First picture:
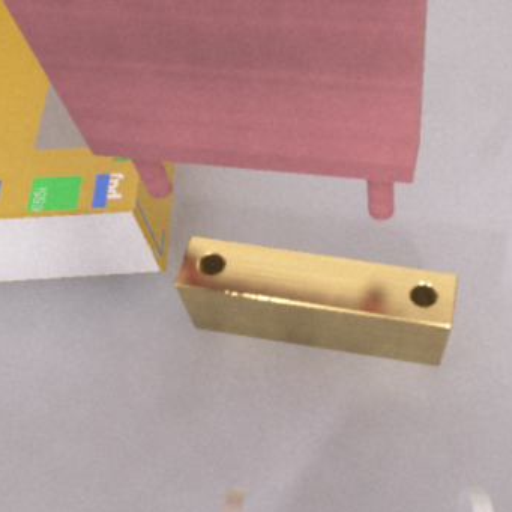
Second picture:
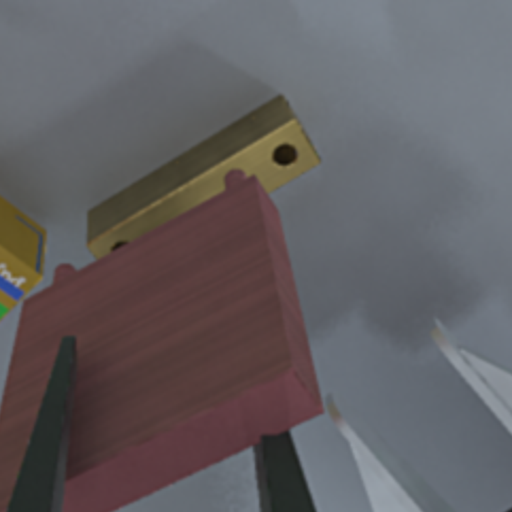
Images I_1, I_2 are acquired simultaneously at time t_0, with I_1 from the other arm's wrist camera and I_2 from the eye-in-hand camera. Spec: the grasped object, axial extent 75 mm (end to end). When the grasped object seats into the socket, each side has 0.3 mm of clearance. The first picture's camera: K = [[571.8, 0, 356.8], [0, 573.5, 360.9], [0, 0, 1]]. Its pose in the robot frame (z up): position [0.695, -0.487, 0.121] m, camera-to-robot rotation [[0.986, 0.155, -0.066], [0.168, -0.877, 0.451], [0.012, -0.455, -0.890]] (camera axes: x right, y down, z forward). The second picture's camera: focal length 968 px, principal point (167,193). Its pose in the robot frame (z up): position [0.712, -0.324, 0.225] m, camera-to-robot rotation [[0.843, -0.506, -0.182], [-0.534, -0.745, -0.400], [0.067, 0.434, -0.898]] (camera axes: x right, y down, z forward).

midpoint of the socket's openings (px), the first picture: (316,279)
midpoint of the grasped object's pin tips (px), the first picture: (268,201)
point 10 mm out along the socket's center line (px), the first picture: (313,248)
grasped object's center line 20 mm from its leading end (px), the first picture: (245,114)
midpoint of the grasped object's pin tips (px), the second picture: (148,225)
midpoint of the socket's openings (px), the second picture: (202,204)
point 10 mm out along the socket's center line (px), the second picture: (207,224)
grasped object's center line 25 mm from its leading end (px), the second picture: (147,288)
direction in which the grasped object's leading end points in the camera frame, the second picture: [-0.01, -0.47, 0.88]
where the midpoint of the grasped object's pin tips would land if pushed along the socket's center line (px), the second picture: (145,201)
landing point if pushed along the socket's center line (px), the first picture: (275,240)

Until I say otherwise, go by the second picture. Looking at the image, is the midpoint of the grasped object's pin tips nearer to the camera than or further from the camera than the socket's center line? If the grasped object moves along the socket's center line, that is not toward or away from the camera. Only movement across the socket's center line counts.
nearer

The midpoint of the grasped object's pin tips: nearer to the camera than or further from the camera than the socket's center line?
nearer

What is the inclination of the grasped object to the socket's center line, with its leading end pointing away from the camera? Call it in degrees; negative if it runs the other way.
-1

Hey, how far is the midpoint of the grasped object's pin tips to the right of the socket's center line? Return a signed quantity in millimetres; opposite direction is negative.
-12.9

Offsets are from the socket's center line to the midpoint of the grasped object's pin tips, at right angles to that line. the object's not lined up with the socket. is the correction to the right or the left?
to the right

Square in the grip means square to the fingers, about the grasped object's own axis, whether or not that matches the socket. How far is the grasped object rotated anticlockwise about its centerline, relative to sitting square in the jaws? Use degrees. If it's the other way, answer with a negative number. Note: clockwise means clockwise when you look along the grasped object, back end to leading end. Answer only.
32

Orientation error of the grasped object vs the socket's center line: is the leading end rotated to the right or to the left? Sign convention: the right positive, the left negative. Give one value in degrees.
4

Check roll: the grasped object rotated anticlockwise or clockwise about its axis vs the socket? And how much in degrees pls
0°
